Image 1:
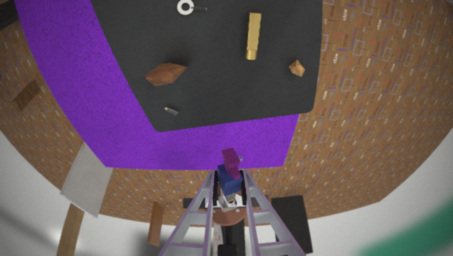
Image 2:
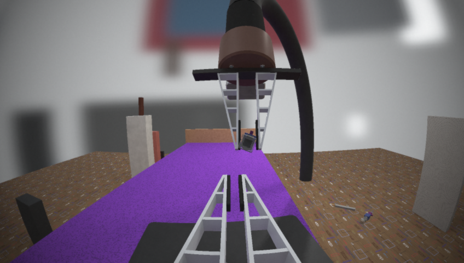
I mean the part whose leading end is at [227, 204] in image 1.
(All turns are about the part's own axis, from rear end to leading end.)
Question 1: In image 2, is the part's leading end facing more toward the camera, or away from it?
Toward
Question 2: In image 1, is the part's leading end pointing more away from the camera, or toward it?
Away
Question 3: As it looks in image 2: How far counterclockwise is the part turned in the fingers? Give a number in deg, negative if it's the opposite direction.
-20
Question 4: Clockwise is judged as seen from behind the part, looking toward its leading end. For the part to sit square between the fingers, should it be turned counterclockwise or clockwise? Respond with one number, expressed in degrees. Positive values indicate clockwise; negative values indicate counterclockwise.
20
